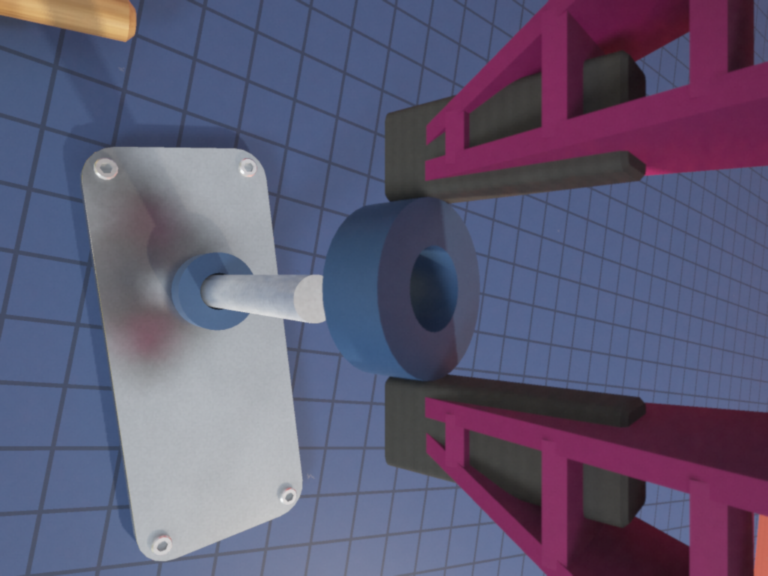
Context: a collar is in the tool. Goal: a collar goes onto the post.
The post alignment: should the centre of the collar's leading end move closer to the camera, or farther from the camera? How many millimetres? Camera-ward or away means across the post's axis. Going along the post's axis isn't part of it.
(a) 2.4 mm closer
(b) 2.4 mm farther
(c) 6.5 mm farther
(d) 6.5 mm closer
c

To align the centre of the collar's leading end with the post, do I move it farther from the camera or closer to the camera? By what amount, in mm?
6.5 mm farther

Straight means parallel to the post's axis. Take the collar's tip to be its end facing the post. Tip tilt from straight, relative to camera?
17° toward the camera.

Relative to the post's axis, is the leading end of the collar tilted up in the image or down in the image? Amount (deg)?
2° down

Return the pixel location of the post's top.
[315, 299]

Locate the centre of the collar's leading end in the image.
[381, 289]

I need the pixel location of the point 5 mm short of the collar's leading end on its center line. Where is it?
[414, 289]

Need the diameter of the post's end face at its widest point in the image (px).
49

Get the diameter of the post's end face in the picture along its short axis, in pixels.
43

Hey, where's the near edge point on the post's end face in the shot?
[293, 297]

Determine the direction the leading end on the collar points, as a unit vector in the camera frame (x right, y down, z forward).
[-0.78, 0.00, 0.63]

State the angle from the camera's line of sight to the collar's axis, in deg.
51

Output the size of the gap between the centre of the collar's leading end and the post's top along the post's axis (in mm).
29.8

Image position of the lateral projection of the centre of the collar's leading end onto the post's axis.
[421, 307]

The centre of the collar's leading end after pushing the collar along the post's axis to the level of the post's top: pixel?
[282, 285]

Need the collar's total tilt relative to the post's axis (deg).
17
